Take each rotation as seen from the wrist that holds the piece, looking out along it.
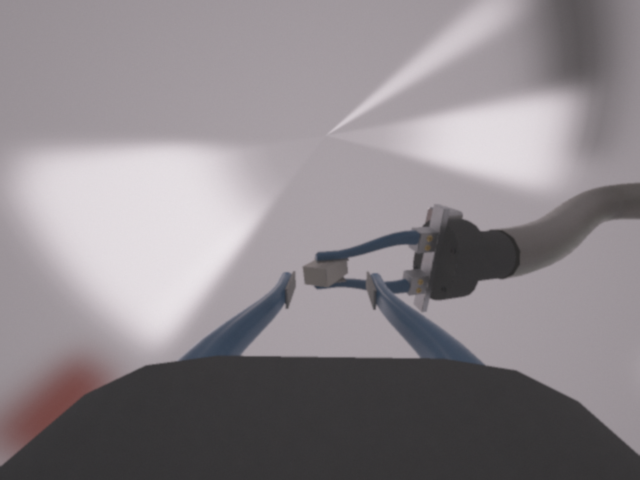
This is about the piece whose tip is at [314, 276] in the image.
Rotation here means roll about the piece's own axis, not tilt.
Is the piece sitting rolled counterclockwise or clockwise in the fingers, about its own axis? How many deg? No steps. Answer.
13.6° clockwise

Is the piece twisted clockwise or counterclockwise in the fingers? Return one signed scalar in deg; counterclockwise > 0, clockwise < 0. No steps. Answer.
-13.6
